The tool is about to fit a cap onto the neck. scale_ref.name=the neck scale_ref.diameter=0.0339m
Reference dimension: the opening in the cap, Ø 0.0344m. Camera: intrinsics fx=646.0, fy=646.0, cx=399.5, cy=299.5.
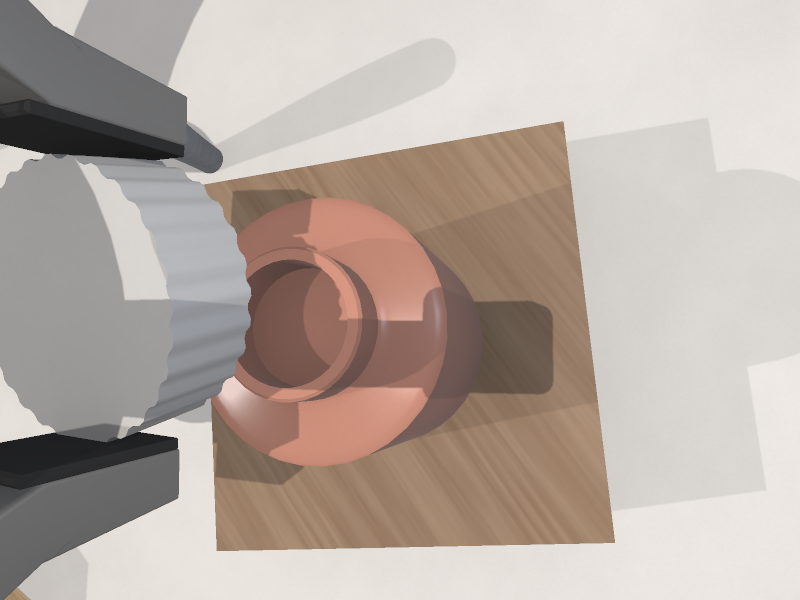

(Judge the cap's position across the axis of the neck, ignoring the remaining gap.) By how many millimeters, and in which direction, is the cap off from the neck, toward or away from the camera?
1.9 mm away from the camera

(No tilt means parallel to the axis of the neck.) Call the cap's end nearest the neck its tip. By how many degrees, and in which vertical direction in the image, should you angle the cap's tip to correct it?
17° down

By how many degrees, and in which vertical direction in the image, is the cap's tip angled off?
17° up

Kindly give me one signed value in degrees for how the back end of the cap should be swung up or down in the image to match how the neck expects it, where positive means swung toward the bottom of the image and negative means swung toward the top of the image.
-17°

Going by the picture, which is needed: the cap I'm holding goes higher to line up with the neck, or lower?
lower

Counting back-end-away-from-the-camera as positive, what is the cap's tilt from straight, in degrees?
9 degrees
